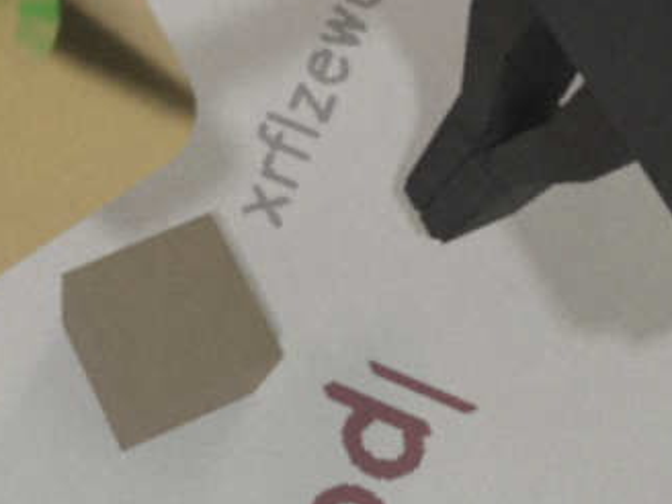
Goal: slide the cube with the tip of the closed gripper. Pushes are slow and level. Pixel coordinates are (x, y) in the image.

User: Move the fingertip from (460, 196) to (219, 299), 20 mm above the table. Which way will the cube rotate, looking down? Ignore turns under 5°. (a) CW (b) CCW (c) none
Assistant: c
